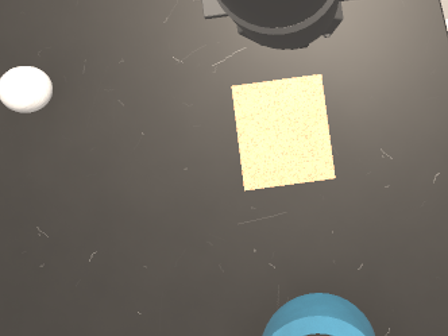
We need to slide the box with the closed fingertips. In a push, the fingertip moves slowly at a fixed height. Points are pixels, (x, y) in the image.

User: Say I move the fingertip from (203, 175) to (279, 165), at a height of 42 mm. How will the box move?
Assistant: It slides, and turns counterclockwise by about 35° (seen from above).
